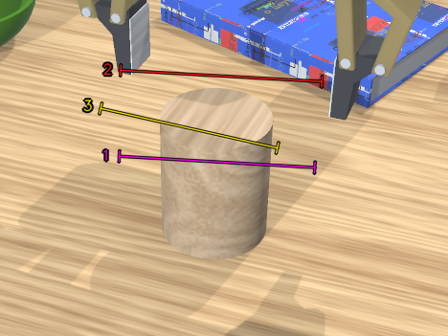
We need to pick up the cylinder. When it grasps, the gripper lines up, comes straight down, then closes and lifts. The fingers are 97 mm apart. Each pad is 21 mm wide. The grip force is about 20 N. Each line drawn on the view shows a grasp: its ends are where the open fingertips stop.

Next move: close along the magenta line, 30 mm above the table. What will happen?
It's held firmly, and lifts cleanly.
